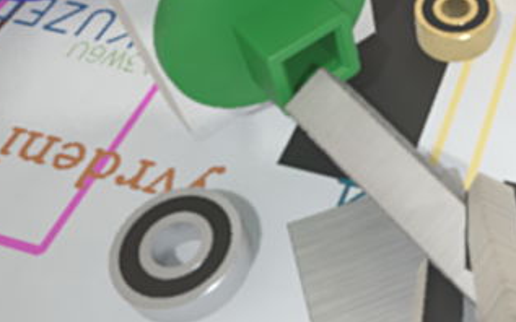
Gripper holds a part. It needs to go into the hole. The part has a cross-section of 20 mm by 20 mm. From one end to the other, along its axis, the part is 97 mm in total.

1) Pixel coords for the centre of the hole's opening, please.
(317, 66)
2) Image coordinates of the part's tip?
(316, 95)
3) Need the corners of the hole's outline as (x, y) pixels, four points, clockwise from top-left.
(286, 63), (337, 31), (345, 69), (298, 100)
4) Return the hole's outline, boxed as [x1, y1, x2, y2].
[286, 31, 345, 100]
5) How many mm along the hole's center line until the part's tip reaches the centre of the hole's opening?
4 mm
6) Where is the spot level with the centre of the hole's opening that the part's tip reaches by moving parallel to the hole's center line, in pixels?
(310, 89)
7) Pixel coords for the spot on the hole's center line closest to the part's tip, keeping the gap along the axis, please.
(323, 72)
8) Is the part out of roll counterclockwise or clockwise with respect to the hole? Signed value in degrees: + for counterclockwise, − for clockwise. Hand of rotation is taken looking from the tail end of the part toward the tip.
+24.7
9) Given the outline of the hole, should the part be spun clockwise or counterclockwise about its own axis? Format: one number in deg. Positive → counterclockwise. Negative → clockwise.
-24.7
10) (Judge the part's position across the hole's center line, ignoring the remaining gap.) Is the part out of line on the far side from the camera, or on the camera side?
On the far side from the camera, 7 mm.
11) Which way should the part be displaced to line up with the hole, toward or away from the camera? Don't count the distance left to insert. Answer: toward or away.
toward
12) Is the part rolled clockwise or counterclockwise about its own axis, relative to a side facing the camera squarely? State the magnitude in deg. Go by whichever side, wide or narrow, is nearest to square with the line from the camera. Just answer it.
counterclockwise, 7.4°
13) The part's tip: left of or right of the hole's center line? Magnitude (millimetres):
left, 8 mm
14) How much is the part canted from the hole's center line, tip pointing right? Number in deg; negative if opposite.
-0.8
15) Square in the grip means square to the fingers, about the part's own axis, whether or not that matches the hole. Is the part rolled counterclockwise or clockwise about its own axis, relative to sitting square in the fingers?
clockwise
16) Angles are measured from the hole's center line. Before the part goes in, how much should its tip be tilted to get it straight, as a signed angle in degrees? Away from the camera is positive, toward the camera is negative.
+3.5°
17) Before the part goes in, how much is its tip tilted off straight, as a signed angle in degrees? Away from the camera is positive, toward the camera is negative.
-3.5°
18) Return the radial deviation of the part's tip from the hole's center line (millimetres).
11 mm
